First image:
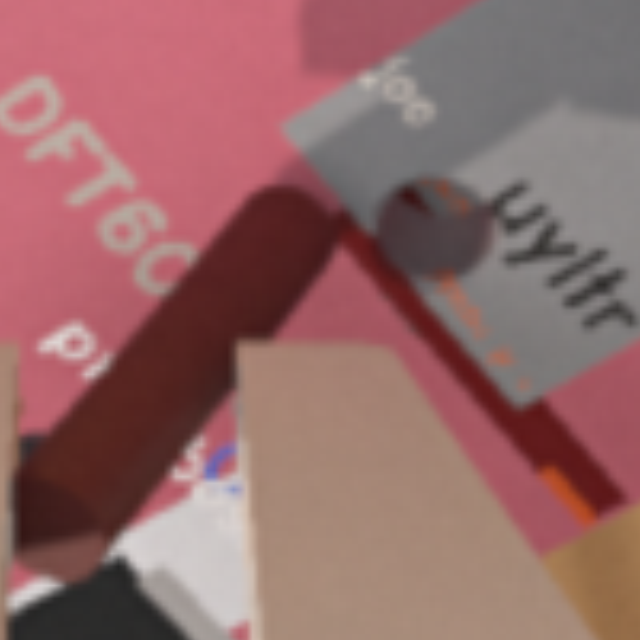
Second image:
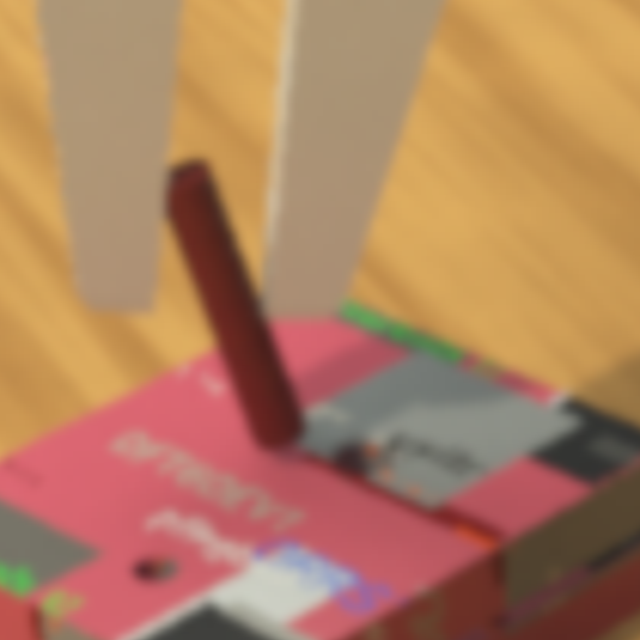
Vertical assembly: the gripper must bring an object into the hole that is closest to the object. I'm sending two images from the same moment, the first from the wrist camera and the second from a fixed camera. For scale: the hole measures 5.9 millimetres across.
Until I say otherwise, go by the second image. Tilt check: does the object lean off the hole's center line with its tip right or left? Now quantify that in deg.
15.6 degrees right
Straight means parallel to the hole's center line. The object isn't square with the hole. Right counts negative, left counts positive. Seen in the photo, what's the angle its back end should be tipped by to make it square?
-15.6°
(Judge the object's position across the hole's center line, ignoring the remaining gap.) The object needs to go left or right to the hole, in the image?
Right
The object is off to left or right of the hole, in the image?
Left
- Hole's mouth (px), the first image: (436, 235)
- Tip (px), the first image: (287, 231)
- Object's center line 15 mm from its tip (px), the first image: (165, 384)
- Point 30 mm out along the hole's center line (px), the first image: (393, 608)
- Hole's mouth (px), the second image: (363, 454)
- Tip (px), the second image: (281, 434)
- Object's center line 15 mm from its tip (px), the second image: (227, 293)
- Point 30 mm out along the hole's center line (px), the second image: (350, 152)
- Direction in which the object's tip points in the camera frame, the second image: [0.31, 0.85, 0.42]
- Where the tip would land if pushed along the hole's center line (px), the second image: (282, 456)
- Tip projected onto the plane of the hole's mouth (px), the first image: (292, 208)
